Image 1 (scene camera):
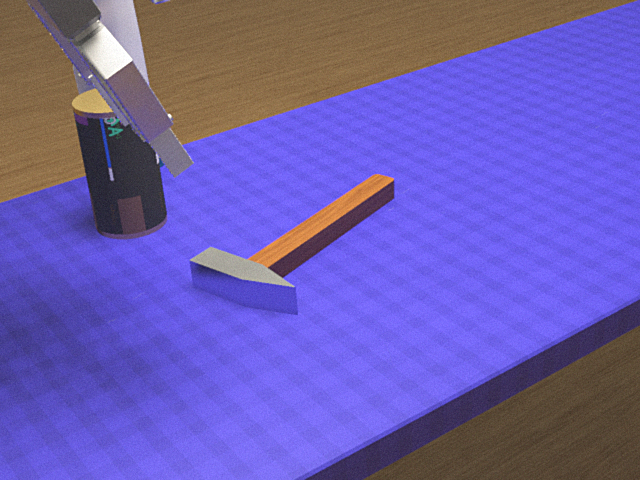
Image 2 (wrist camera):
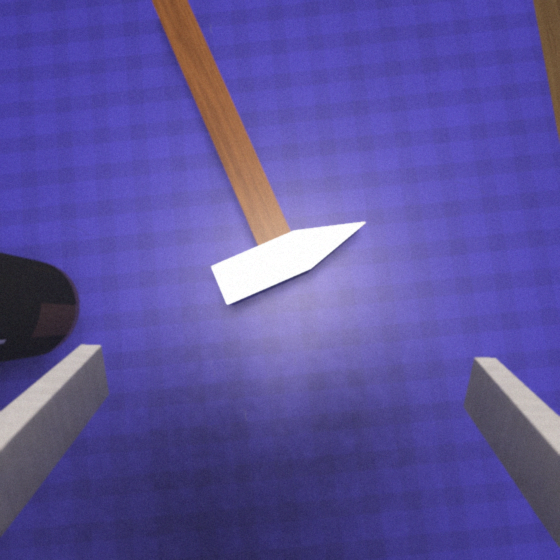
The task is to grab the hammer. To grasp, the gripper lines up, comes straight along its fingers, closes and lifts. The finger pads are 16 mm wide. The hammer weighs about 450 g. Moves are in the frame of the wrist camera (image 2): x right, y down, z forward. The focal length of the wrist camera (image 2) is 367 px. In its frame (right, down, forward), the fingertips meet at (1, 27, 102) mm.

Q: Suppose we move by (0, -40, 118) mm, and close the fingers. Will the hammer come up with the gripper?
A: No

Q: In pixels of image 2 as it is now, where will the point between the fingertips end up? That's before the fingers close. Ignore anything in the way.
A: (281, 258)

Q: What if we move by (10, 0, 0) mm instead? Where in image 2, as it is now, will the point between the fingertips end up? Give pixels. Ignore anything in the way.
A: (319, 376)

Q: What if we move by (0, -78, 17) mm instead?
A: (284, 124)

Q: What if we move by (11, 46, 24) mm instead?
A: (315, 490)

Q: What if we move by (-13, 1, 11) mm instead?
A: (243, 369)
